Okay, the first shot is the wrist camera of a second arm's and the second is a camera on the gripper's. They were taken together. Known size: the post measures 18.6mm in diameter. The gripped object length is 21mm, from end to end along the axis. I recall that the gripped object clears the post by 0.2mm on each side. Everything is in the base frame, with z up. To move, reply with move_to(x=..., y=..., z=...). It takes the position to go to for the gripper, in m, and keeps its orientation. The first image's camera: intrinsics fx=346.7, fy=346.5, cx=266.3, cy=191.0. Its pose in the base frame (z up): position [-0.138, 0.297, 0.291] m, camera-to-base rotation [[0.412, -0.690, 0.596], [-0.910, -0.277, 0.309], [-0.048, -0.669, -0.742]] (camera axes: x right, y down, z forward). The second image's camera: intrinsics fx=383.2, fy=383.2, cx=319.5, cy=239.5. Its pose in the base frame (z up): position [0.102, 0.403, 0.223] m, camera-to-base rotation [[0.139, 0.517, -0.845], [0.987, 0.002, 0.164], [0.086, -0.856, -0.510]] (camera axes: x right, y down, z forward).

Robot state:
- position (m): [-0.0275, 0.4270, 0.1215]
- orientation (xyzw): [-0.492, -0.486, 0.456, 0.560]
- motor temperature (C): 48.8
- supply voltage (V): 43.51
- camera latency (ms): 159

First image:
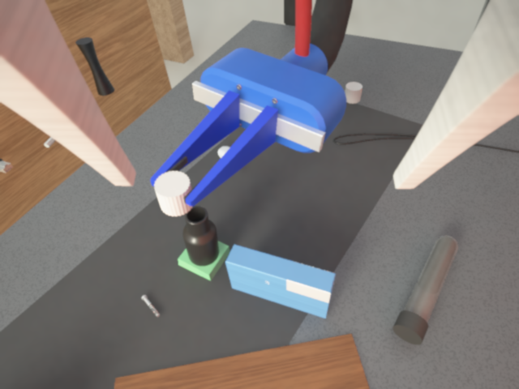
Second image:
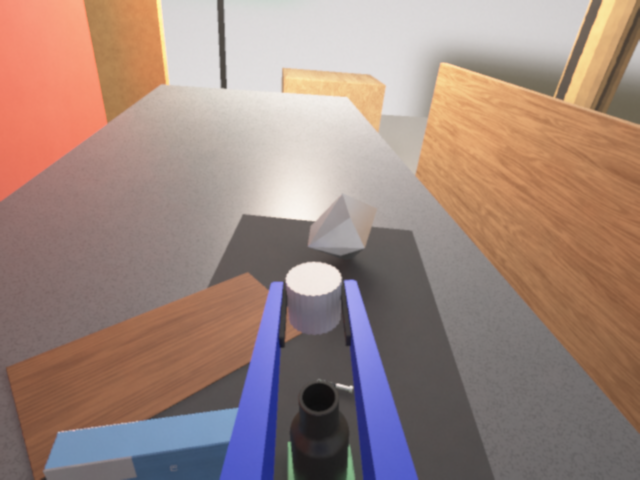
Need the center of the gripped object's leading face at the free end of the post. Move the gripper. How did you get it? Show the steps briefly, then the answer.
Now at [-0.0275, 0.4270, 0.1215]
Move by [0.0164, 0.0025, -0.0337]
x: -0.0275 + 0.0164 = -0.0111
y: 0.4270 + 0.0025 = 0.4295
z: 0.1215 - 0.0337 = 0.0878
So: move_to(x=-0.0111, y=0.4295, z=0.0878)
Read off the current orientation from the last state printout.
[-0.492, -0.486, 0.456, 0.560]
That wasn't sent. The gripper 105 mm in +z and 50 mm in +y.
move_to(x=-0.0275, y=0.4770, z=0.2265)
